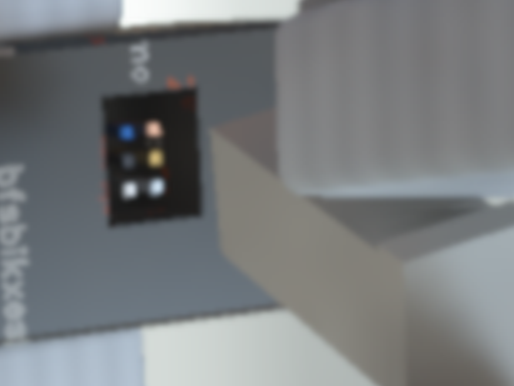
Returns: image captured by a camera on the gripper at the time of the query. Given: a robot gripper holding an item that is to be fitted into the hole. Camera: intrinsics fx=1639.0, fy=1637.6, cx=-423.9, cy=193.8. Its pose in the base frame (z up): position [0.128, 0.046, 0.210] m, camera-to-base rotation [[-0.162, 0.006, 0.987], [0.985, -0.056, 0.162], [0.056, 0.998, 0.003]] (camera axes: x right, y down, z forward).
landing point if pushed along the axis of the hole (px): [130, 155]
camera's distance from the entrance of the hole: 11.8 cm
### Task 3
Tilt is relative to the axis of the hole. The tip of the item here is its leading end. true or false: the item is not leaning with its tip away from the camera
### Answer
true
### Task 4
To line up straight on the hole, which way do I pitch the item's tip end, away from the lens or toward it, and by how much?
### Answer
Away from the lens, 4°
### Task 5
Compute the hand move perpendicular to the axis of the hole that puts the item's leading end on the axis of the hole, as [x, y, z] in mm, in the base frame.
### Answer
[0.0, 1.7, 0.2]
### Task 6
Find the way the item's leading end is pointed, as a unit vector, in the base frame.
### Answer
[0.90, -0.01, -0.43]
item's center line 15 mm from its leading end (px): [430, 295]
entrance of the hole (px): [152, 157]
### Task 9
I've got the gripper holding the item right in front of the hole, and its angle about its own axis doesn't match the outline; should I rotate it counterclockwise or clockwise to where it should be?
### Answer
Rotate it 13° clockwise.
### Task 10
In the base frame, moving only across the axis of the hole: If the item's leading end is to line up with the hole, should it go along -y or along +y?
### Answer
+y
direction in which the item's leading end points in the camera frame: [-0.18, -0.42, 0.89]
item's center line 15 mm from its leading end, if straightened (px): [442, 195]
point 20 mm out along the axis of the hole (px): [336, 181]
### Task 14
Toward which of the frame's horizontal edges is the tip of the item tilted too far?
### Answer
Toward the top edge
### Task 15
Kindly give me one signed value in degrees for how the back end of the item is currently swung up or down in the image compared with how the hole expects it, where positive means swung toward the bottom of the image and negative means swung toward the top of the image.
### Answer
+19°
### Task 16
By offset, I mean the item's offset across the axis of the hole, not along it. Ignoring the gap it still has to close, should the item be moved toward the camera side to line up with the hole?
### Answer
No
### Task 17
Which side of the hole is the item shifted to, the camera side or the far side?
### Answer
The camera side, 1.7 mm.
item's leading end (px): [265, 172]
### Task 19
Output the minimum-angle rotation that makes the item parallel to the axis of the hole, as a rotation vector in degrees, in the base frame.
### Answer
[0, -20, 0]
